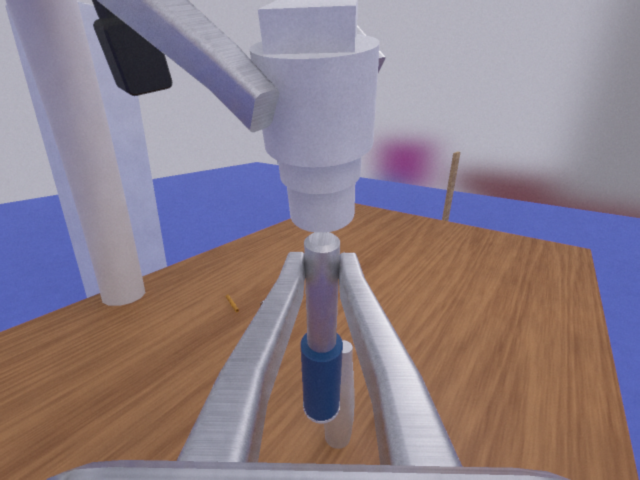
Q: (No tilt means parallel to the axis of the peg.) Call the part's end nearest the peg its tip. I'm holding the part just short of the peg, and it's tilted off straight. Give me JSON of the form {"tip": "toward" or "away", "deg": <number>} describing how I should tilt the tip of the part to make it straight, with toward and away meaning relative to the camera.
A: {"tip": "toward", "deg": 6}

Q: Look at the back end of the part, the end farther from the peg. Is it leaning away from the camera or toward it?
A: Toward it

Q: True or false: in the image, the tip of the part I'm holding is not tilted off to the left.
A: True

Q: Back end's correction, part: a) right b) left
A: a
